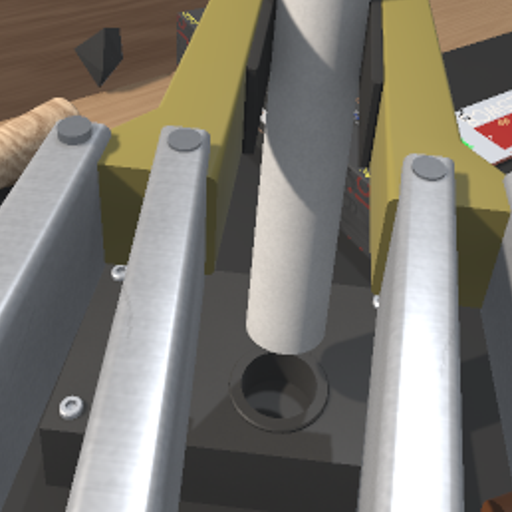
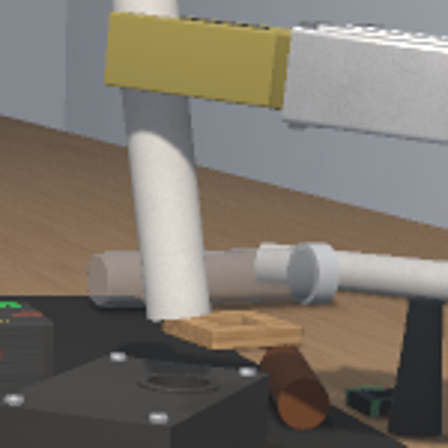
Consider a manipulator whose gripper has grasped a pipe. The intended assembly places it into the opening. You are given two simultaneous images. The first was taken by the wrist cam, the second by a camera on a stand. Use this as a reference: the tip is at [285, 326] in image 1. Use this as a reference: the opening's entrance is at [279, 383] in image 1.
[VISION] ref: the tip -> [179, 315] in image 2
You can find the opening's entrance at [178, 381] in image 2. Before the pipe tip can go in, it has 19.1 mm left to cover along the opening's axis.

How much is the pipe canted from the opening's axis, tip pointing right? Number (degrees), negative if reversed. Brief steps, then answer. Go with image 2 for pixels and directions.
Tip at [179, 315]
50 mm back along its center line: [159, 136]
If it were straight, that would be at [186, 135]
The difference has a component of 27.3 px left
At about 3.57 px/mm, that's 27.3 / 3.57 = 7.6 mm
Its back end leans asin(7.6 / 50) = 9° that way, so its tip points right
Answer: 9
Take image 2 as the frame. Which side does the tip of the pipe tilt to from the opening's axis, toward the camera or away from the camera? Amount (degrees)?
toward, 4°
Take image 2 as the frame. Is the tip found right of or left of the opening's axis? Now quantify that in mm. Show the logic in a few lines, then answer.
Tip at [179, 315], opening at [178, 381]
Gap along the axis ≈ 19.1 mm
Pushed straight in, it lands at [176, 380]
Its miss has a component of 2.6 px left
Scale that way ≈ 3.41 px/mm
Offset = 2.6 / 3.41 = 0.8 mm
Answer: left, 0.8 mm
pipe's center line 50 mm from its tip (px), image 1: [308, 132]
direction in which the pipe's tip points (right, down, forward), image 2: [0.11, 0.95, 0.29]
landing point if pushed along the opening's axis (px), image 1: [279, 380]
